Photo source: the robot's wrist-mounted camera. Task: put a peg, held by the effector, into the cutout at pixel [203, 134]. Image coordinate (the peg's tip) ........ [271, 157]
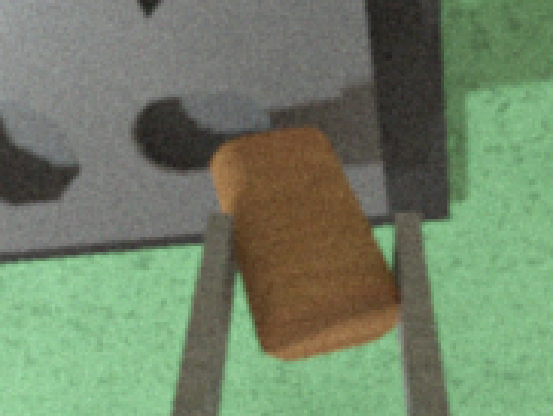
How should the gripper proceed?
Swing the peg's back end 16.8° to the left, pivoting on its leading end. Roll it 7.6° anticlockwise, as seen from its back end. Move the peg 16.0 mm to the left. Then push it straight in.

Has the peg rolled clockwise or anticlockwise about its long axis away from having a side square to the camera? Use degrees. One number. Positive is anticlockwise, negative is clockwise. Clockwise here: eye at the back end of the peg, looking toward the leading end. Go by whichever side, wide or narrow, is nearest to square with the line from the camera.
-13.6
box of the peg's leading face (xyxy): [215, 128, 324, 185]
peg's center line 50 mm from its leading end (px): [334, 328]
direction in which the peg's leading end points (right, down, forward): [-0.28, -0.61, 0.74]
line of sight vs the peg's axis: 41.1°
